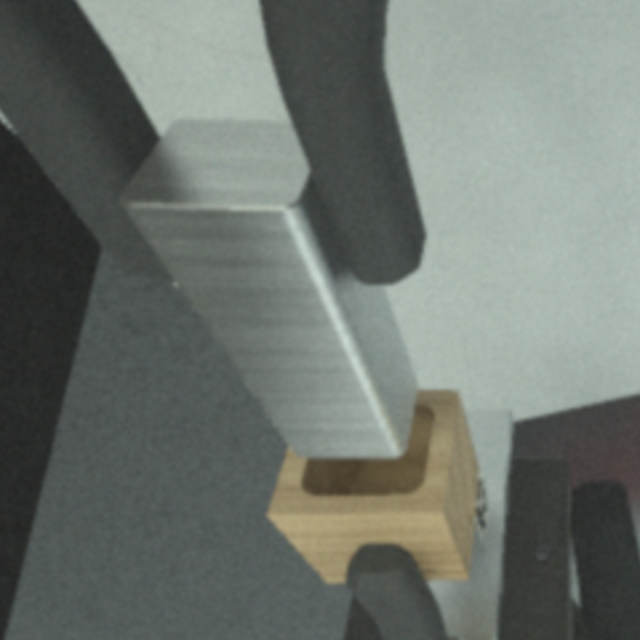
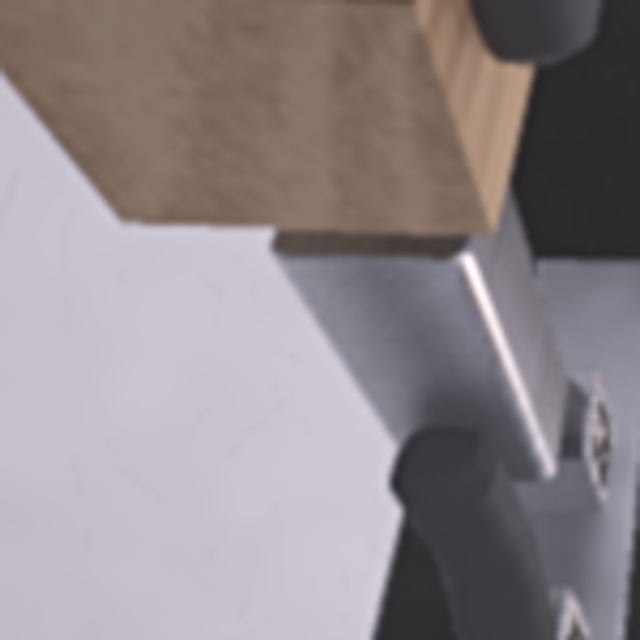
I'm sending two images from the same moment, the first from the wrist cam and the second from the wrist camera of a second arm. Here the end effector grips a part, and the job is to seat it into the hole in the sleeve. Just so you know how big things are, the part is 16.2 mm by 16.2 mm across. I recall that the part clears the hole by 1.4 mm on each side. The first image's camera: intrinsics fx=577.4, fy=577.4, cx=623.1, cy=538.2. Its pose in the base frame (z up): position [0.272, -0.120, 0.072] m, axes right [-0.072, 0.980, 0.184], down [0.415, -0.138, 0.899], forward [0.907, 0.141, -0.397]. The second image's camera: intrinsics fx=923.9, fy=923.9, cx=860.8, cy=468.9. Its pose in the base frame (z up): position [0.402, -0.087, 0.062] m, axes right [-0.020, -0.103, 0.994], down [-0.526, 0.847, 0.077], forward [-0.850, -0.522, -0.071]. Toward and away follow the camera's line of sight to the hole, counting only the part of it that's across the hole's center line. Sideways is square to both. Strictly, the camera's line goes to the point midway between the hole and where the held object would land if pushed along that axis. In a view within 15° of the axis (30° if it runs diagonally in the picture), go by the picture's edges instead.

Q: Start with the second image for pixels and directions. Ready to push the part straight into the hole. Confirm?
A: Yes. It's lined up and straight, so push it straight in.
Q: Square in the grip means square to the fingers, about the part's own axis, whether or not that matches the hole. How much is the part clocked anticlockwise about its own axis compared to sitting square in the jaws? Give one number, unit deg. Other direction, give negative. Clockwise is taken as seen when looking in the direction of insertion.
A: 0
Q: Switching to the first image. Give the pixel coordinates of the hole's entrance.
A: (370, 447)
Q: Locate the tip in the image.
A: (359, 416)
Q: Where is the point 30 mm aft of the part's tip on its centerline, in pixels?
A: (264, 225)
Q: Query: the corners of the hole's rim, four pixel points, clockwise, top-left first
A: (322, 404), (436, 404), (422, 495), (296, 496)
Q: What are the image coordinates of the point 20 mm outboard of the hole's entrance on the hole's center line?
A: (322, 351)
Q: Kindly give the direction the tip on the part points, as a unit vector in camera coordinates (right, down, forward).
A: [-0.05, 0.51, 0.86]
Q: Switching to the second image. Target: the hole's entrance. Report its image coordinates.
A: (354, 113)
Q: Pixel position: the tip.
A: (386, 191)
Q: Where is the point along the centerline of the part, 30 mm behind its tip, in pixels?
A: (478, 392)
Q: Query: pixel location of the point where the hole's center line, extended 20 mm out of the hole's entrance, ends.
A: (431, 283)
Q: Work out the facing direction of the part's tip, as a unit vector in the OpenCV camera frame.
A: [0.09, -0.52, -0.85]
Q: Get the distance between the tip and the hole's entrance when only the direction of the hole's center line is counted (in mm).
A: 7 mm
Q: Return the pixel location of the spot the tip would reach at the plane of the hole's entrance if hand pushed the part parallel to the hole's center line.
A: (353, 119)
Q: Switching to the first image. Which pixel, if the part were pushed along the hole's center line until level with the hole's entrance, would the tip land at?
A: (374, 448)
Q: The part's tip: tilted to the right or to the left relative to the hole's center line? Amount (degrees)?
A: 0°
